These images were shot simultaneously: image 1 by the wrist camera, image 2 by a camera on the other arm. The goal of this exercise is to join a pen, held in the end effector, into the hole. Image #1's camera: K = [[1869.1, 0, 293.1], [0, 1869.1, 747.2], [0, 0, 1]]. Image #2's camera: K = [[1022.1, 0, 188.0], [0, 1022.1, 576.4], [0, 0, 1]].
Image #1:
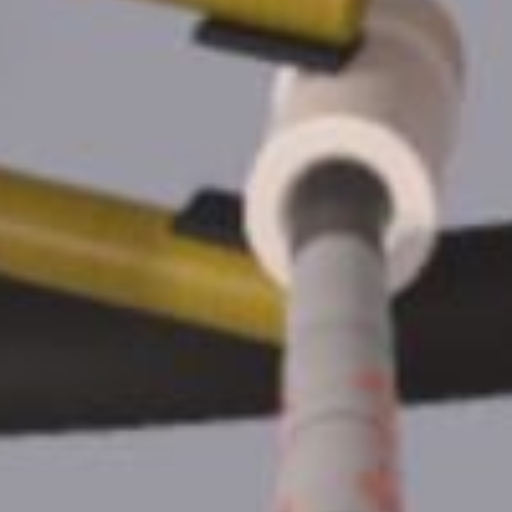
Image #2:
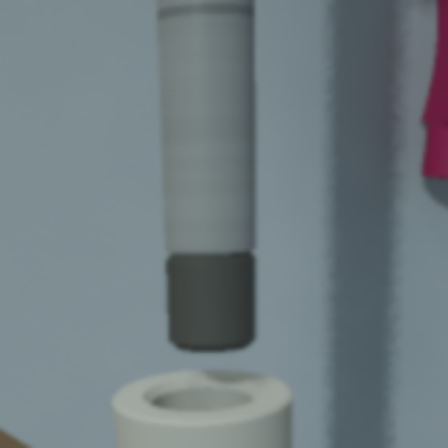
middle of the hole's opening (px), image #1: [340, 215]
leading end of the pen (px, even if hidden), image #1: [337, 245]
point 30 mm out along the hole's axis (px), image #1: [317, 307]
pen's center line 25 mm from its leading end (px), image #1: [338, 330]
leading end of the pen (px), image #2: [212, 346]
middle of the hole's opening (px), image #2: [201, 393]
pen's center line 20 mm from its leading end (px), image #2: [209, 172]
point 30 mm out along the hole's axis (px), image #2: [192, 133]
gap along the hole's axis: 5.8 mm
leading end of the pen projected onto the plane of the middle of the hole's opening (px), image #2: [214, 392]
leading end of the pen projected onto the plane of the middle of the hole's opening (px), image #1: [341, 228]
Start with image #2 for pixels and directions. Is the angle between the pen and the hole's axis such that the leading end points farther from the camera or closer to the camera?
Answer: closer
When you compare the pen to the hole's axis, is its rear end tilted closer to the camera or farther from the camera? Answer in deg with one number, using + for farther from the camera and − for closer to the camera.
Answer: 5
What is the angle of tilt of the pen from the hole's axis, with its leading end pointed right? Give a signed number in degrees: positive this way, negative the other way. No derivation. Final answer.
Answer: -1
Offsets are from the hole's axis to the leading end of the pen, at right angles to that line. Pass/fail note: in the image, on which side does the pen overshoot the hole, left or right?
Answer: Right
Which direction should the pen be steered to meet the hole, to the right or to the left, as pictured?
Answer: It should be steered to the left.
